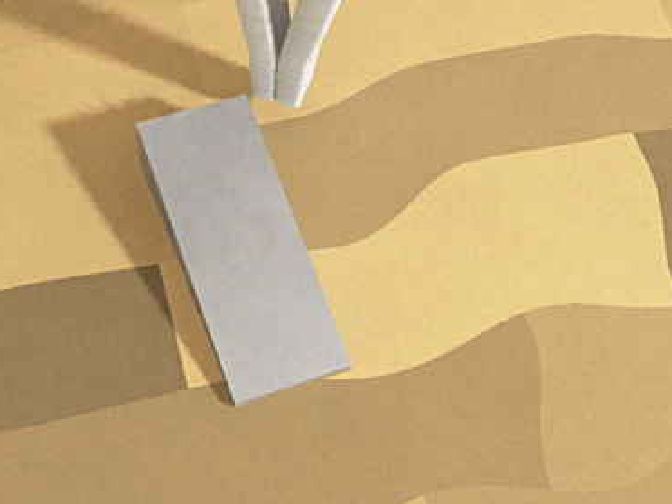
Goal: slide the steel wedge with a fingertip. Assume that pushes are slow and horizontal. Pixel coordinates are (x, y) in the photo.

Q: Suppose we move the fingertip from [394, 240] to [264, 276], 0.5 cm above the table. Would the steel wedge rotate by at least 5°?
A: Yes
